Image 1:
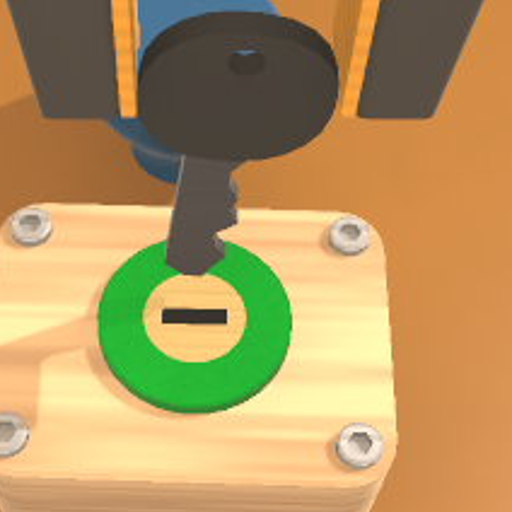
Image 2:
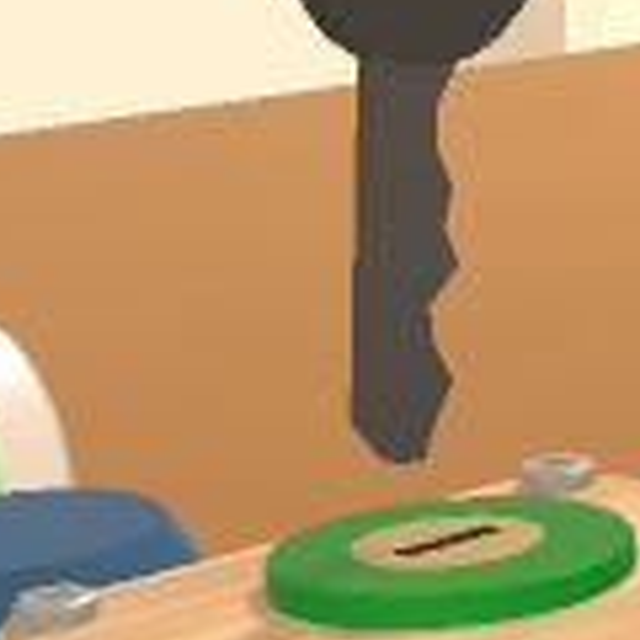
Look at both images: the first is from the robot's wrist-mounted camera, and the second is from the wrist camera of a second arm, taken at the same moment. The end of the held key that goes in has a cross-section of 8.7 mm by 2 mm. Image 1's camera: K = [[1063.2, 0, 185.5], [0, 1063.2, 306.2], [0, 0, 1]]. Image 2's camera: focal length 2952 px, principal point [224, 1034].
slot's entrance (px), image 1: [194, 316]
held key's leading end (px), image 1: [193, 269]
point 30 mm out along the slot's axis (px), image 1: [196, 194]
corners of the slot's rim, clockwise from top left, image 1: [162, 307], [227, 309], [227, 325], [161, 323]
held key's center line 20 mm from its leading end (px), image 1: [212, 190]
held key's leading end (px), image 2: [402, 460]
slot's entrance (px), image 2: [447, 541]
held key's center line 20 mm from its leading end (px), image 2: [410, 186]
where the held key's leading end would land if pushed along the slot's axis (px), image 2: [409, 534]
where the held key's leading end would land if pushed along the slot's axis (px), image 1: [192, 290]

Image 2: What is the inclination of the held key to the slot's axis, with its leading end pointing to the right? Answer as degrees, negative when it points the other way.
-6

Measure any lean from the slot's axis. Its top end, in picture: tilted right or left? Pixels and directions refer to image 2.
right

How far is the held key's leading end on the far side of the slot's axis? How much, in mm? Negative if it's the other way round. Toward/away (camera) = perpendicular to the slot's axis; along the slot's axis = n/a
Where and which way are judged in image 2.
+3.3

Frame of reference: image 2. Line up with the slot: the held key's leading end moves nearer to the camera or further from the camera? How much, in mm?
3.3 mm nearer

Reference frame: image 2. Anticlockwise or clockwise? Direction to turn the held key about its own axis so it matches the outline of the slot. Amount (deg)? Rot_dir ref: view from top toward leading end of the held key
2° clockwise

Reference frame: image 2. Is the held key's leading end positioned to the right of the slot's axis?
no

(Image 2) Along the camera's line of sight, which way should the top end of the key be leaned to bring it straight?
Toward the camera

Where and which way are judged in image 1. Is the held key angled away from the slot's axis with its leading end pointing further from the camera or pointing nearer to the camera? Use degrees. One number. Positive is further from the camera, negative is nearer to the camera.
+2

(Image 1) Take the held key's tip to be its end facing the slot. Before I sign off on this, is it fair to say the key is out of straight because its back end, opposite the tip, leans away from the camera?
No
